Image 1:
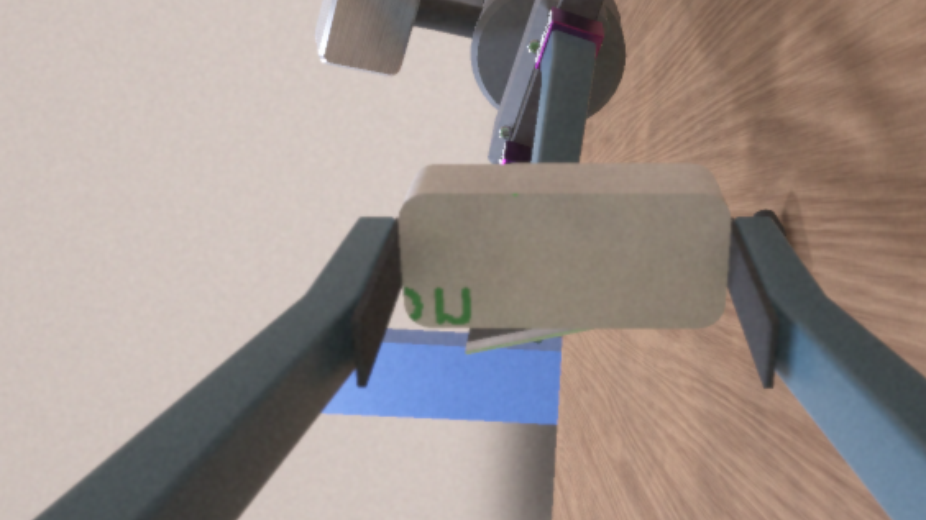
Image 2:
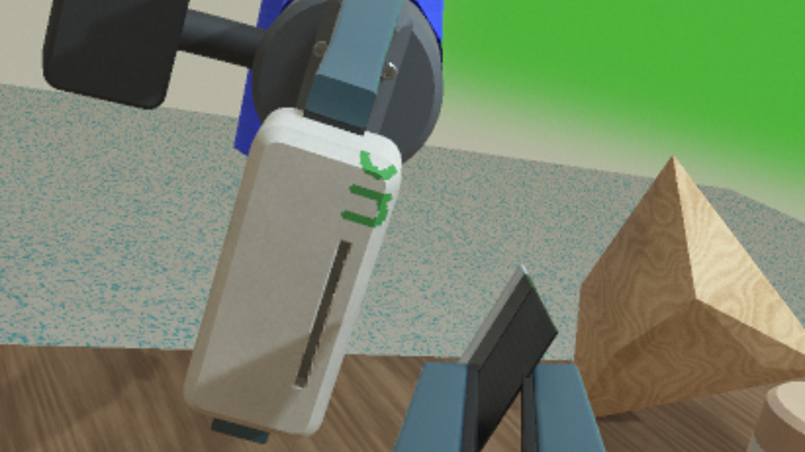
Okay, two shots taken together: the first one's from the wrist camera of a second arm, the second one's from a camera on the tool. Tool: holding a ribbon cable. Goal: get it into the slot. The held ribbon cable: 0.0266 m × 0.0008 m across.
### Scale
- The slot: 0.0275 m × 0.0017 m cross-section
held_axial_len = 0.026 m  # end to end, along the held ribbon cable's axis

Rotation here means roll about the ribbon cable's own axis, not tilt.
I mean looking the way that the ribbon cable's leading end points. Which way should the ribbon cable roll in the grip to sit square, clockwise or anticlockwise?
anticlockwise
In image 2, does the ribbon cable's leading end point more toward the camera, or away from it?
away
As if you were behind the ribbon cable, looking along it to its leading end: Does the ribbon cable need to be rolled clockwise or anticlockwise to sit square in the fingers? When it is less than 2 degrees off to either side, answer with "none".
anticlockwise
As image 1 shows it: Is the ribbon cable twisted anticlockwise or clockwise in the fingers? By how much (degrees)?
anticlockwise, 31 degrees
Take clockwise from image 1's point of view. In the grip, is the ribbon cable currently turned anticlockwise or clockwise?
anticlockwise
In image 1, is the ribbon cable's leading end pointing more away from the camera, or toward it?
toward
